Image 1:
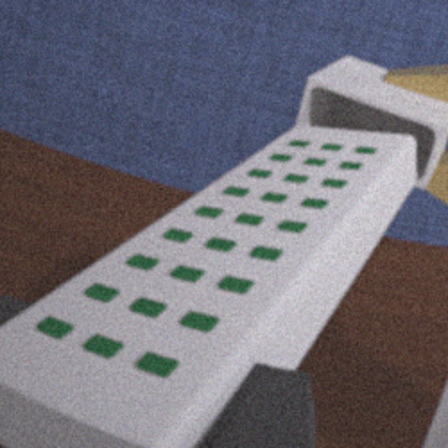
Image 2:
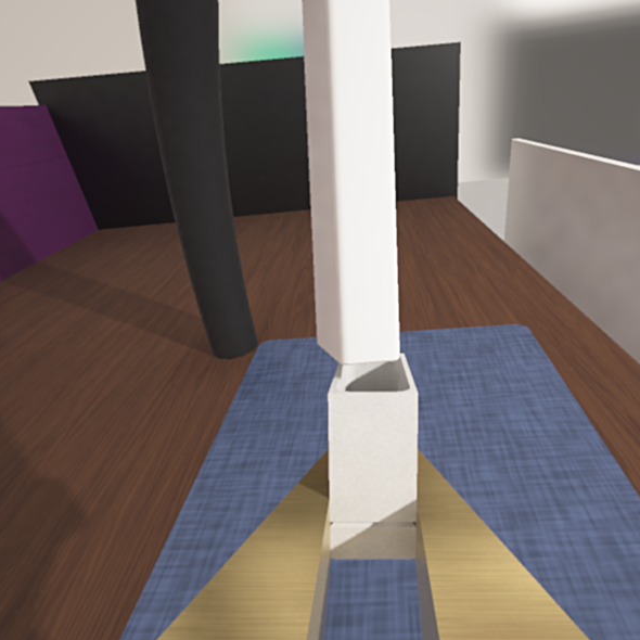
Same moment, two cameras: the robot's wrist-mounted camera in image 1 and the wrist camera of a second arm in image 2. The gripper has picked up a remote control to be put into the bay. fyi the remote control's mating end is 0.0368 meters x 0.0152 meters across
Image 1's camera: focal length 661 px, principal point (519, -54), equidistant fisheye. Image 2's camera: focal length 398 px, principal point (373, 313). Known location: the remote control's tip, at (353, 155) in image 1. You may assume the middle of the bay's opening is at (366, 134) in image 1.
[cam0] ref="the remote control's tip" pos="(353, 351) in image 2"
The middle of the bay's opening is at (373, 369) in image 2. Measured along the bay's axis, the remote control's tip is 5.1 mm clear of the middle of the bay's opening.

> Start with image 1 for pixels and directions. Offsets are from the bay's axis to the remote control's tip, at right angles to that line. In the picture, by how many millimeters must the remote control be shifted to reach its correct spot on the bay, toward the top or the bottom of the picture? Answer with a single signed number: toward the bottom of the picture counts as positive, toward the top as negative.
-5.0 mm

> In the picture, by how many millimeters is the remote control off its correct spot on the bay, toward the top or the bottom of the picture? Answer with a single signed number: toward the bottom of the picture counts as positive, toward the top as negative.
+5.0 mm

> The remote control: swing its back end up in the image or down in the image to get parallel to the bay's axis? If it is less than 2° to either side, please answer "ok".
ok

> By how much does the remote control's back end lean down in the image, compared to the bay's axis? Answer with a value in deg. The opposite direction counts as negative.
1.2

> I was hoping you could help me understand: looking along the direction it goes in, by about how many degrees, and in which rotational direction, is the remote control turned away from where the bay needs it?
17.0° counterclockwise

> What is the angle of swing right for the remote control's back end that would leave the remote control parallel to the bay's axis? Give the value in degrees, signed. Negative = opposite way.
2.7

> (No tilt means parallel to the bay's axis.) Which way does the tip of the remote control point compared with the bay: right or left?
Right
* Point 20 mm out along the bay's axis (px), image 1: (347, 154)
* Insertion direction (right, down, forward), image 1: [0.03, 0.00, 1.00]
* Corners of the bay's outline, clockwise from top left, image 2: (346, 354), (400, 354), (411, 391), (334, 391)
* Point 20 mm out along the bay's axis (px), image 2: (373, 298)
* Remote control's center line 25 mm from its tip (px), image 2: (349, 261)
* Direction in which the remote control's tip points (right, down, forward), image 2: [0.03, 1.00, 0.08]
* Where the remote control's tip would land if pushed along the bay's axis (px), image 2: (353, 369)
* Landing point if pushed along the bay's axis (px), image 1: (358, 150)
